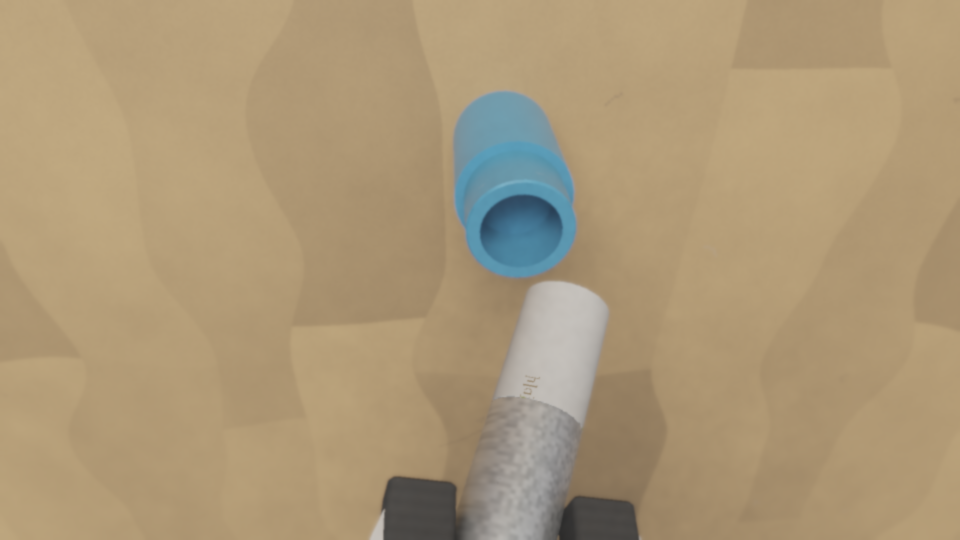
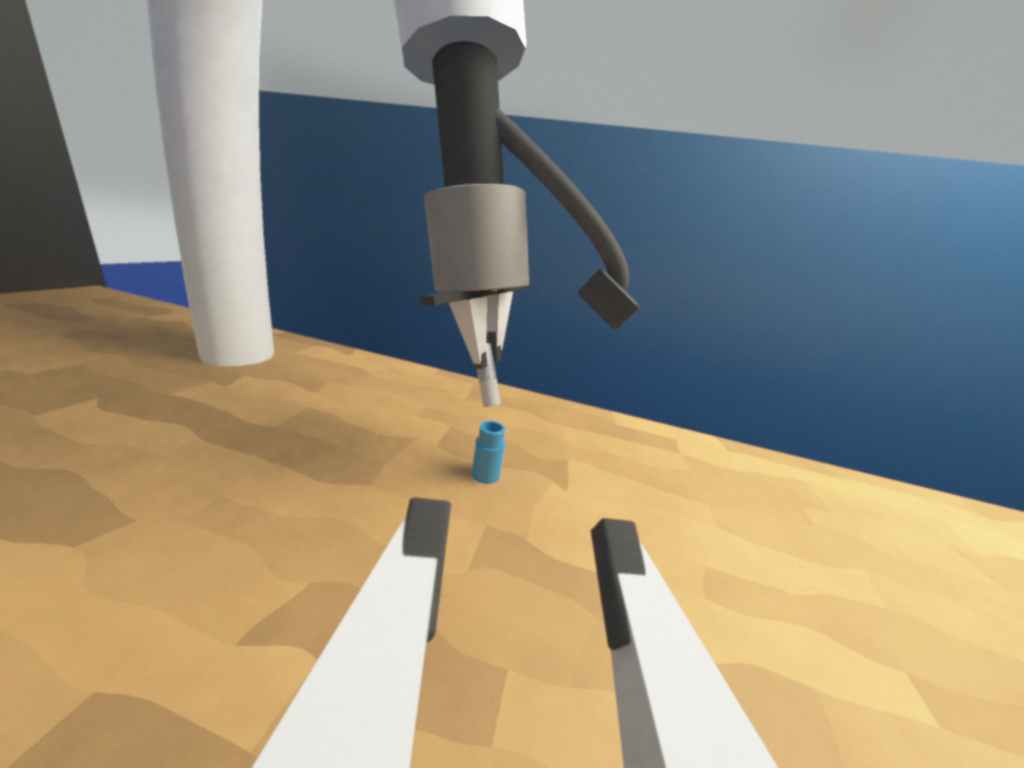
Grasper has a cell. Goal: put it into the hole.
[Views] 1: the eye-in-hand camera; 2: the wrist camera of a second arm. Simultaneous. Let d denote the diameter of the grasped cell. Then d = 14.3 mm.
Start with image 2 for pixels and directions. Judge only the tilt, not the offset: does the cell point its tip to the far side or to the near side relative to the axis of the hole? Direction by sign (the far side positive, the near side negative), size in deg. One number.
-26
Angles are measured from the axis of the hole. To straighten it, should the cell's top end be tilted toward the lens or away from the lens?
Toward the lens, 26 degrees.
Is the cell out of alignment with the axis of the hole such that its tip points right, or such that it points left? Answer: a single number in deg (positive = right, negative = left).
+18
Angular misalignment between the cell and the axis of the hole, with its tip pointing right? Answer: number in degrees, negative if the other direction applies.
+18
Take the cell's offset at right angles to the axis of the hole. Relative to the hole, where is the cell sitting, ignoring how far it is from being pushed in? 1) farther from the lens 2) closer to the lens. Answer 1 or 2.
2
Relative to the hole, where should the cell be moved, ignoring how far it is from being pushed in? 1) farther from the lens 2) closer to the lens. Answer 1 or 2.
1
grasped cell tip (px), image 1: (567, 304)
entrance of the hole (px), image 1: (521, 232)
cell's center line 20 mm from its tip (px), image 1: (537, 413)
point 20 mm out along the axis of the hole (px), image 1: (533, 289)
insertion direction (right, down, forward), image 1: [-0.05, -0.54, 0.84]
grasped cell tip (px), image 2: (492, 405)
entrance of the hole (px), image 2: (492, 426)
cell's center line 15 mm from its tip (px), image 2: (488, 387)
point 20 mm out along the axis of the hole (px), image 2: (495, 405)
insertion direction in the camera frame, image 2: [-0.14, 0.91, 0.39]
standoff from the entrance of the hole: 22.0 mm
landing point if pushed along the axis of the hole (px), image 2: (488, 429)
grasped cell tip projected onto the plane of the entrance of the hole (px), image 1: (549, 239)
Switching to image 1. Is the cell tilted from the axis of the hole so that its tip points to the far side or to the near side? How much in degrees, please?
near side, 19°
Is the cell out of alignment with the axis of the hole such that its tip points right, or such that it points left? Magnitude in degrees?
right, 25°
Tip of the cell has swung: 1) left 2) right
2
